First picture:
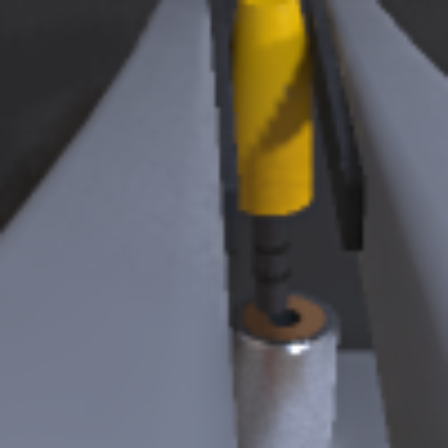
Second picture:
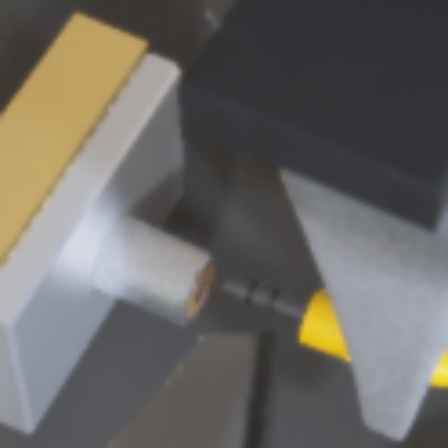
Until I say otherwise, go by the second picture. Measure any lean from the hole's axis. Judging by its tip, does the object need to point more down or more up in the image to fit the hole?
up

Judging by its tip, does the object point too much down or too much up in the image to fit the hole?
down

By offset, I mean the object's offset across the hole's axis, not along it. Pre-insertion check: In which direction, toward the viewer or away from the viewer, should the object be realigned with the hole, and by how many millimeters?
Away from the viewer, 2 mm

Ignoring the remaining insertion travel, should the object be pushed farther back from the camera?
Yes.

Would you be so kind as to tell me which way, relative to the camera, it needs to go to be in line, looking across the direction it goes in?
Away from the camera

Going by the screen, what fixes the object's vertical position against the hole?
Bring it lower
